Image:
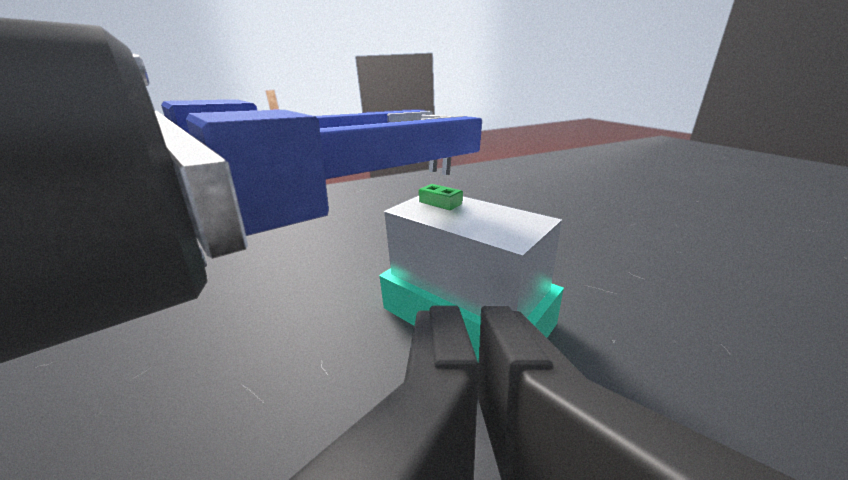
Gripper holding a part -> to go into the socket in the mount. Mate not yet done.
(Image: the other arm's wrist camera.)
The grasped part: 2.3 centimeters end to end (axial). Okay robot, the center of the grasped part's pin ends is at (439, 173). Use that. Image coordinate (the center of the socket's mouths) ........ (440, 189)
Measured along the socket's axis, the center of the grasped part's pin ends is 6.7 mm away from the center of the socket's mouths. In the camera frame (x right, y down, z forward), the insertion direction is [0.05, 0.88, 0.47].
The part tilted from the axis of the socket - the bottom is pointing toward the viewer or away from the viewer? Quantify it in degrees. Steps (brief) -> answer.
If it were straight, the part would be seen about 74° from end-on
It's seen about 82° from end-on
Its tail end leans 82 - 74 = 8° away from the viewer, so its bottom points toward the viewer
=> 8° toward
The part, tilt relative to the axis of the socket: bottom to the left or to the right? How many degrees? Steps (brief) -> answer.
Bottom at (439, 173)
20 mm back along its center line: (443, 122)
If it were straight, that would be at (437, 123)
The difference has a component of 5.5 px to the right
At about 2.52 px/mm, that's 5.5 / 2.52 = 2.2 mm
Its tail end leans asin(2.2 / 20) = 6° that way, so its bottom points to the left
=> 6° left
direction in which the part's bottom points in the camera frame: [-0.07, 0.94, 0.34]
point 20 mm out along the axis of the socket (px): (439, 141)
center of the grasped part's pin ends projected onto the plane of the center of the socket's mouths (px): (439, 188)
